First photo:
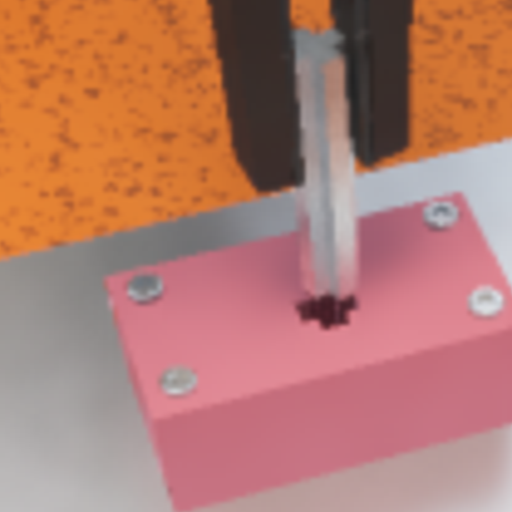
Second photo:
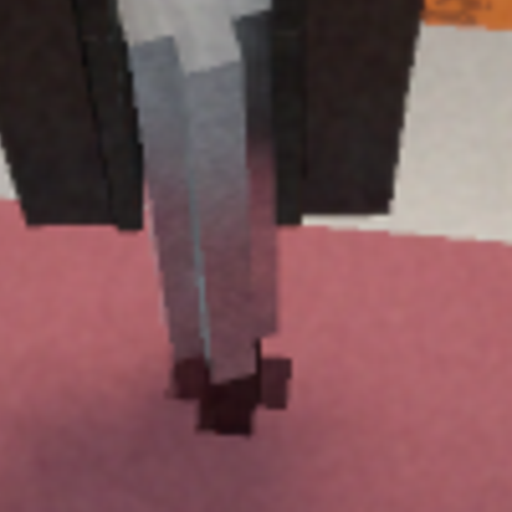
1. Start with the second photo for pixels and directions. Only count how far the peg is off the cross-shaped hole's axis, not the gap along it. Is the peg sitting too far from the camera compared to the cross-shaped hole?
Yes
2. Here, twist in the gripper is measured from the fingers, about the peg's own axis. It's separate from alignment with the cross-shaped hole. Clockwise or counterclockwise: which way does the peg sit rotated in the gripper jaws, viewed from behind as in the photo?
Counterclockwise
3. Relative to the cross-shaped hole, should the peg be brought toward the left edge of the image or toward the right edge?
It should be brought toward the right edge.
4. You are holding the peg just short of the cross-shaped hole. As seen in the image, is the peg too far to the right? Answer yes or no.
No
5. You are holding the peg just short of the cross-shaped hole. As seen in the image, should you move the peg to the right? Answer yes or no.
Yes
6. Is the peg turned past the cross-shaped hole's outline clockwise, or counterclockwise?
counterclockwise
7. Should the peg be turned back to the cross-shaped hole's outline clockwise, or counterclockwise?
clockwise
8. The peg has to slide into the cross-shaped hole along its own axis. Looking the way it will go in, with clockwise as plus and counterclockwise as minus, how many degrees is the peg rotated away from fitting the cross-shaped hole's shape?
-21°
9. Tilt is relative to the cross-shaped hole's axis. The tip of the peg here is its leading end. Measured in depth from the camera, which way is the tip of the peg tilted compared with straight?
Away from the camera
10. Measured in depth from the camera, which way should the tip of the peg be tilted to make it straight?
Toward the camera
